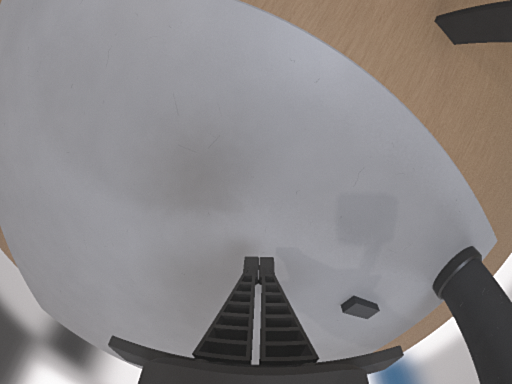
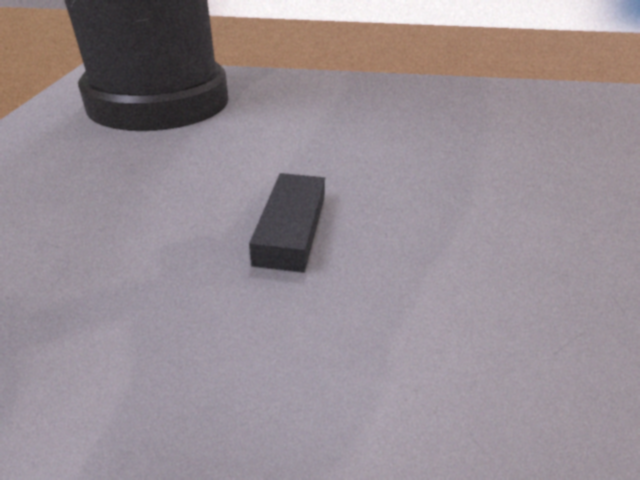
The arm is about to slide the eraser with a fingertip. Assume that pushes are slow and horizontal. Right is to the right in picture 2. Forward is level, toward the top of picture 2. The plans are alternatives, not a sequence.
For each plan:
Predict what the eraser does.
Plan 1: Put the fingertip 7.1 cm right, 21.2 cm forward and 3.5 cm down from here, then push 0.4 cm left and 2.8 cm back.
It slides along with almost no turn.
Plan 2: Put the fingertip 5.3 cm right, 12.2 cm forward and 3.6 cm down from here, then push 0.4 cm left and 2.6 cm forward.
It slides, and turns clockwise by about 20° (seen from above).
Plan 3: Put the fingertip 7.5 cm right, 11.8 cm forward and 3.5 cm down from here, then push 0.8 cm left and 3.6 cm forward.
It slides along with almost no turn.
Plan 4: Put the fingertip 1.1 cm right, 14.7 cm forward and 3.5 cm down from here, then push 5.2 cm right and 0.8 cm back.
It slides, and turns counterclockwise by about 30° (seen from above).
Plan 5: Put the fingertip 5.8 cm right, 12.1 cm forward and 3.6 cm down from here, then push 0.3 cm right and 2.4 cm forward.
It slides along with almost no turn.
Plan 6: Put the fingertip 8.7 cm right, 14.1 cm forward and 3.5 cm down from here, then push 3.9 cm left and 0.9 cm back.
It slides, and turns clockwise by about 40° (seen from above).
